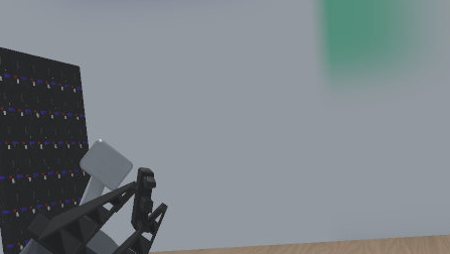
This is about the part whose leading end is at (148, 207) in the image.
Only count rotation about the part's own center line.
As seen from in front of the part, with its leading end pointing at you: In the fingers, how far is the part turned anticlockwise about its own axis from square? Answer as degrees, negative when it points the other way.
30

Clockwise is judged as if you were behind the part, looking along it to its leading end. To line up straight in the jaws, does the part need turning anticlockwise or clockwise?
anticlockwise

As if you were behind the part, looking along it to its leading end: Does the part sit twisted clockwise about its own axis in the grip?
yes

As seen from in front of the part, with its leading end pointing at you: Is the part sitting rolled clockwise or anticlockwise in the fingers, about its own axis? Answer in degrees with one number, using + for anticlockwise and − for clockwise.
30
